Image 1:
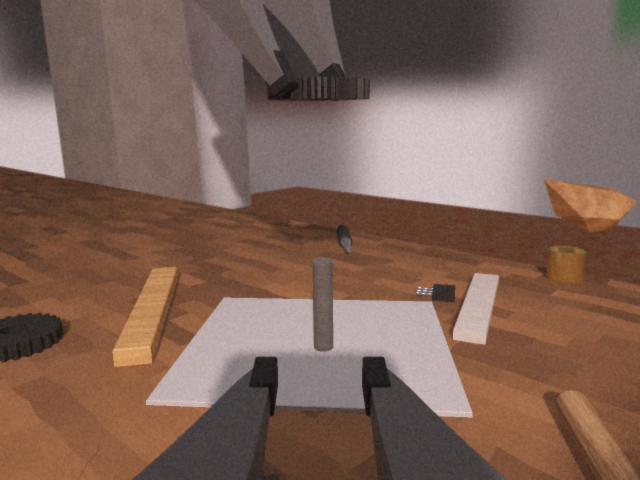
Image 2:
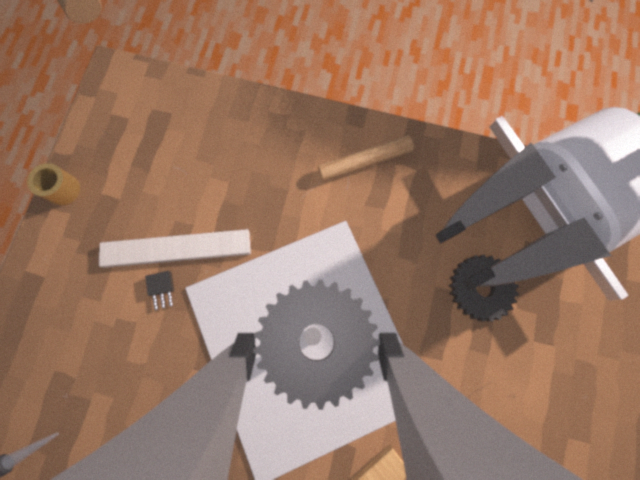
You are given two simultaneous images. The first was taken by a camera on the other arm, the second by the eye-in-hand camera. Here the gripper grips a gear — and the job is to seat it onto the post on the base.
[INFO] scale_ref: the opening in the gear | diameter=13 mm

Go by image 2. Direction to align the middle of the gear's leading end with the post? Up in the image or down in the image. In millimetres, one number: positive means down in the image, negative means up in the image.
-0.5
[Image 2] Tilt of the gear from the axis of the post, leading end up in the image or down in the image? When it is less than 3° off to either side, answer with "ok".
ok
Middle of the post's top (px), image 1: (322, 260)
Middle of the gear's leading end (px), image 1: (318, 99)
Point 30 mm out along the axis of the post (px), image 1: (321, 199)
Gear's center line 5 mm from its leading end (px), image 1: (318, 87)
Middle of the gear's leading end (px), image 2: (316, 341)
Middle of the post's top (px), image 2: (312, 336)
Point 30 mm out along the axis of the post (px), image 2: (312, 337)
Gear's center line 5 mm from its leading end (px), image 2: (316, 342)
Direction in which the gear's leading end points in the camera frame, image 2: [-0.02, 0.22, 0.98]
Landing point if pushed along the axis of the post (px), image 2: (314, 337)
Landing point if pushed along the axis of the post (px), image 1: (320, 261)
